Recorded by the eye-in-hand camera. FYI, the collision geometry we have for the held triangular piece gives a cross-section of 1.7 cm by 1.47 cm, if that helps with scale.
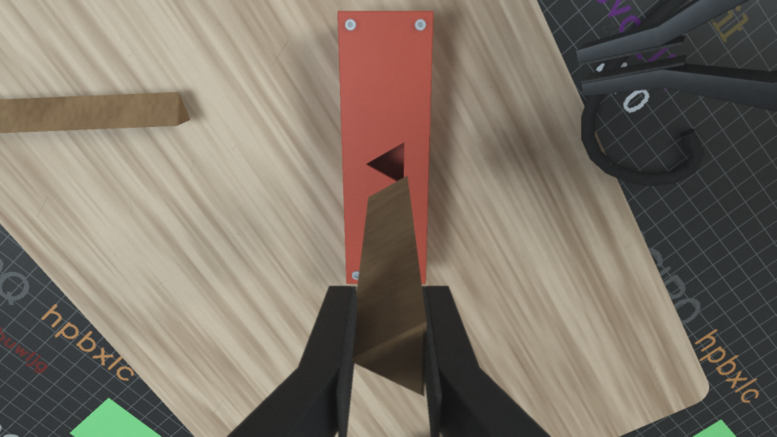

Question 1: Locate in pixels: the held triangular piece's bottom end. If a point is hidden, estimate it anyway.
(394, 196)

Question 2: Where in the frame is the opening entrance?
(391, 164)

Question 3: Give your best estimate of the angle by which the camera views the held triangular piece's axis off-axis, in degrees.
18

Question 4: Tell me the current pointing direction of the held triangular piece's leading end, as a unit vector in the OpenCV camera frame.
[0.00, -0.34, 0.94]

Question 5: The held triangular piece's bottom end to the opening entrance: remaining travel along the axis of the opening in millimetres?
Hard to tell when looking along the axis: probably 40 to 65 mm. A side view would settle it.

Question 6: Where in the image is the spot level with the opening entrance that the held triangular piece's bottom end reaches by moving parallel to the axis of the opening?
(393, 165)

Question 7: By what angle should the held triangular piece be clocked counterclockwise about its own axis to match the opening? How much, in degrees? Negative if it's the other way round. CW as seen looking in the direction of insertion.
0

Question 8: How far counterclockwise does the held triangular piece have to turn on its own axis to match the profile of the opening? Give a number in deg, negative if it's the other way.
0

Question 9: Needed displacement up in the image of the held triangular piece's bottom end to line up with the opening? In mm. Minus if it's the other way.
0.5

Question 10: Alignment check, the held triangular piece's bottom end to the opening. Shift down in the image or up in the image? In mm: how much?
0.5 mm up
